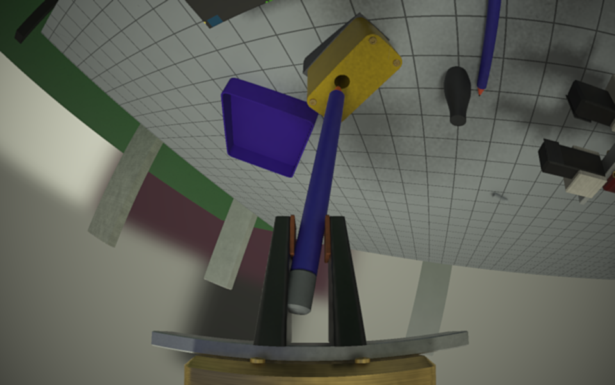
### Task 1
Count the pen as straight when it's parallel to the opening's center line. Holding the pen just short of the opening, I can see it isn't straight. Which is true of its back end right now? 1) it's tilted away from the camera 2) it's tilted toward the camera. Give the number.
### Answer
1
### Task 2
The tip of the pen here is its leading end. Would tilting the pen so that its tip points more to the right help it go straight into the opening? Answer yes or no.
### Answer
no
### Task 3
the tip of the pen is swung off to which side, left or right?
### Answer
right
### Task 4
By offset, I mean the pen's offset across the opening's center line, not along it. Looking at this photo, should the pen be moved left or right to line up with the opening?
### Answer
It should be moved right.
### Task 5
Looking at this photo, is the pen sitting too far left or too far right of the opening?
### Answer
It's sitting too far left.
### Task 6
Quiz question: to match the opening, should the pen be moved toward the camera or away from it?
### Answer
Away from it
